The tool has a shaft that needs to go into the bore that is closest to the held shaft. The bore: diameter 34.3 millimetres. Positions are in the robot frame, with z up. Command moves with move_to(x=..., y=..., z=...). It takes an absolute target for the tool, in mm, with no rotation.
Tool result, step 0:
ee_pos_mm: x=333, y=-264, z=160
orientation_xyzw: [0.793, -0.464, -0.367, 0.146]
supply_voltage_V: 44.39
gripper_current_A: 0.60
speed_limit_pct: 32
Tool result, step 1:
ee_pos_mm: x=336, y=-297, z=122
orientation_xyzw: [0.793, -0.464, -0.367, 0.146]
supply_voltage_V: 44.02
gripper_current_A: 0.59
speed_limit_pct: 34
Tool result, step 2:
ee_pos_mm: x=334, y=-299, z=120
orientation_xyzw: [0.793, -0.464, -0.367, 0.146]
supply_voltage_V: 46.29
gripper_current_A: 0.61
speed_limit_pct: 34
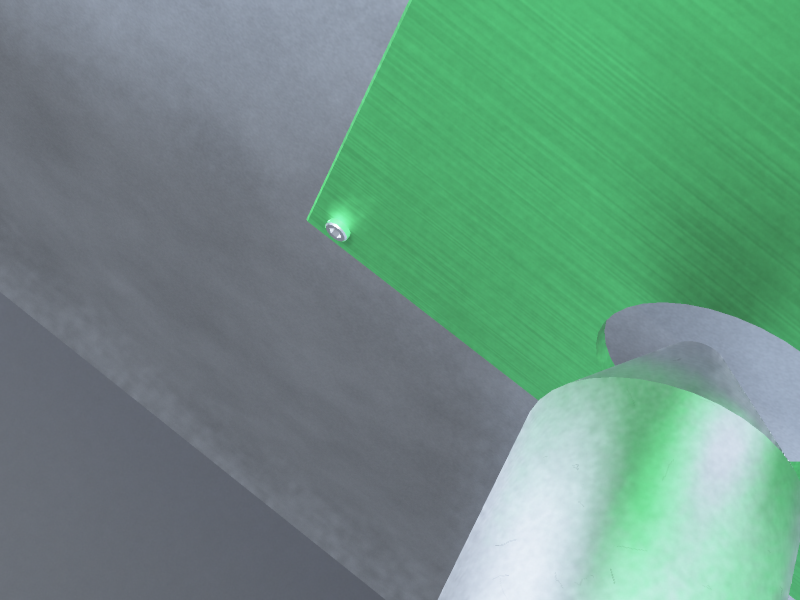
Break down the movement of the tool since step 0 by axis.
x=1, y=-35, z=-40

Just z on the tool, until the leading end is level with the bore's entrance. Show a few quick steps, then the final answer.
Now at x=334, y=-299, z=120
Move by x=0, y=0, z=-1
x: 334 + 0 = 334
y: -299 + 0 = -299
z: 120 - 1 = 119
Answer: move_to(x=334, y=-299, z=119)

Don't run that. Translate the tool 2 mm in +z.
move_to(x=334, y=-299, z=122)

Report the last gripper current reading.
0.61 A
